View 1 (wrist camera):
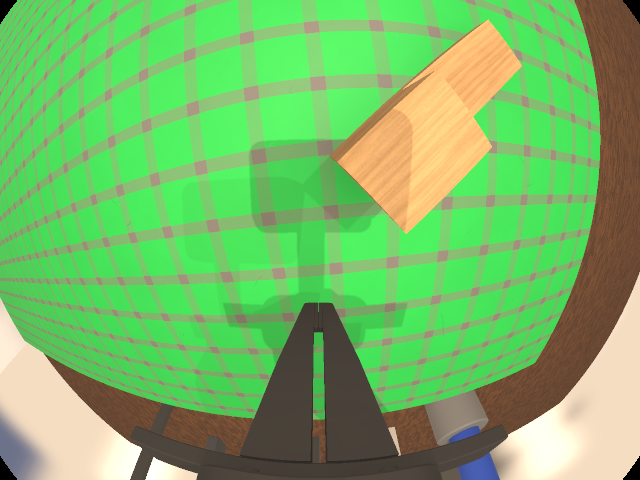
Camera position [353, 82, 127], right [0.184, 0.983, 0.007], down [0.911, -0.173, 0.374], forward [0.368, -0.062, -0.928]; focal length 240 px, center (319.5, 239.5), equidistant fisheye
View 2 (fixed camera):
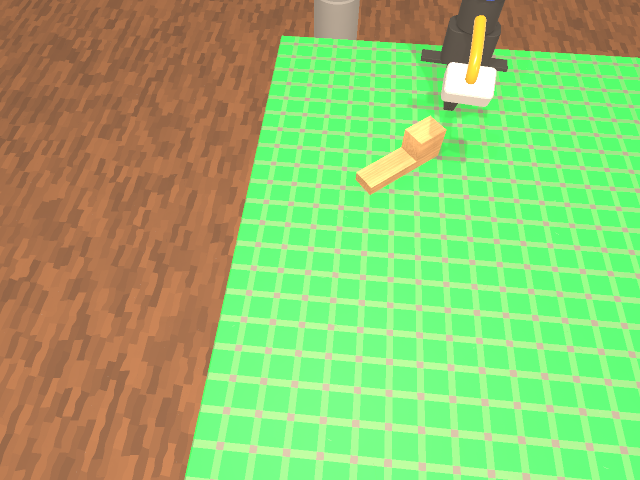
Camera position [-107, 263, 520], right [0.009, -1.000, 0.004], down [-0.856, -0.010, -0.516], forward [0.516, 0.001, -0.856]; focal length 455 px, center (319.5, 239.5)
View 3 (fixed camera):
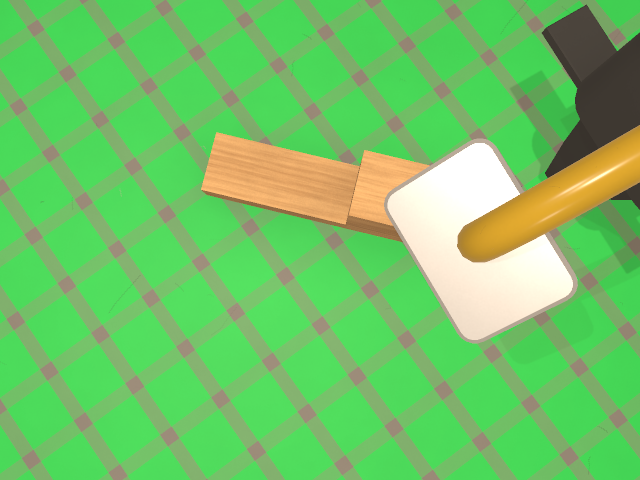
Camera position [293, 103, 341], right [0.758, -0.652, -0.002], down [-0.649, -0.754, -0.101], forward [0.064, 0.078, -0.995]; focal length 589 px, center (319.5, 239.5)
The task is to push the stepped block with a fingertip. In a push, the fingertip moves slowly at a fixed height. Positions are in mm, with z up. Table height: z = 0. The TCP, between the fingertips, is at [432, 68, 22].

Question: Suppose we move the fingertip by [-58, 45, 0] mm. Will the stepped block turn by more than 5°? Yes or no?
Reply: No

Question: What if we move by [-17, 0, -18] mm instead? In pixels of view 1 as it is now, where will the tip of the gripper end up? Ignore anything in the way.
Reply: [312, 262]

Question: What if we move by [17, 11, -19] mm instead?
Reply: [340, 305]

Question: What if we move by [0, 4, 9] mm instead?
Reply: [325, 314]

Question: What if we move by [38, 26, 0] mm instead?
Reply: [370, 343]

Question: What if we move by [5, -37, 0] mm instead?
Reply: [258, 319]

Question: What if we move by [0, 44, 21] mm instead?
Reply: [409, 314]
